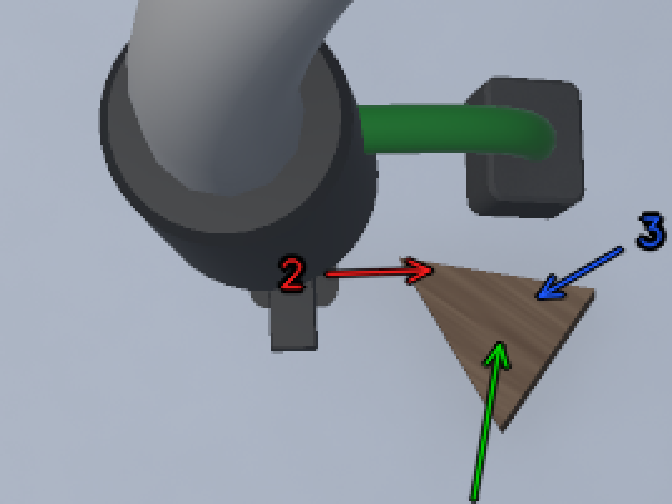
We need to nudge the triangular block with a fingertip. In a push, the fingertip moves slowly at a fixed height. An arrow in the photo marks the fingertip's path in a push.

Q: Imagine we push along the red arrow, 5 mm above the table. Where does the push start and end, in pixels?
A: From [327, 274] to [428, 270]

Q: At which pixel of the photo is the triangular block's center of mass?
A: [498, 329]

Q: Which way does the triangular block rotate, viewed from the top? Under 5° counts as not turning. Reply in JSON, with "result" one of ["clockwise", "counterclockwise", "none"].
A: {"result": "clockwise"}
